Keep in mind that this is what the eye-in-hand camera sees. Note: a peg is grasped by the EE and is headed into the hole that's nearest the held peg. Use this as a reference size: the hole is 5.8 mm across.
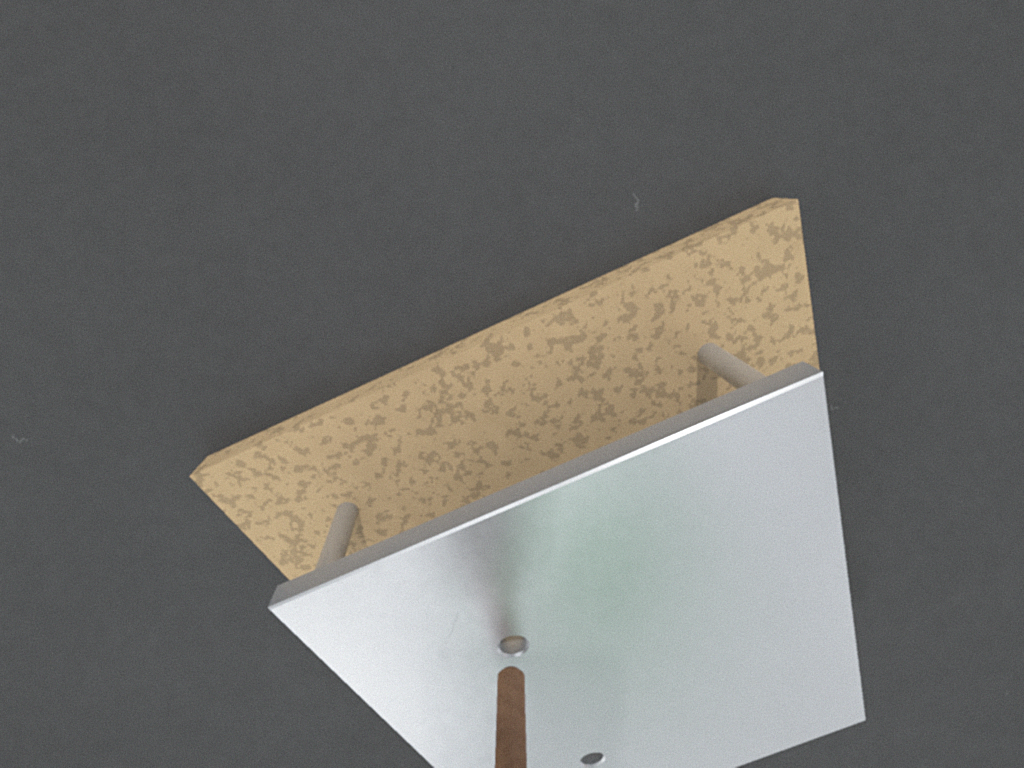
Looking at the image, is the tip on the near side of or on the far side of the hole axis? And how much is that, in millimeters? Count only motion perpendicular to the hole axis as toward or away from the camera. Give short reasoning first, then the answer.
Tip at (511, 671), hole at (513, 646)
Gap along the axis ≈ 2.2 mm
Pushed straight in, it lands at (509, 660)
Its miss has a component of 13.7 px to the far side
Scale that way ≈ 3.2 px/mm
Offset = 13.7 / 3.2 = 4.3 mm
So: 4.3 mm to the far side

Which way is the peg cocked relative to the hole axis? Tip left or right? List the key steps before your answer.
Tip at (511, 671)
10 mm back along its center line: (510, 727)
If it were straight, that would be at (517, 727)
The difference has a component of 6.3 px left
At about 5.57 px/mm, that's 6.3 / 5.57 = 1.1 mm
Its back end leans asin(1.1 / 10) = 6° that way, so its tip points right
So: Right
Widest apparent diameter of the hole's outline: 29 px
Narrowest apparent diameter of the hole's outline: 19 px
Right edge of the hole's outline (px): (527, 644)
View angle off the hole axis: 55 degrees
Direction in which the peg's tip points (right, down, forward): [0.00, -0.42, 0.91]
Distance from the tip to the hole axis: 4.4 mm
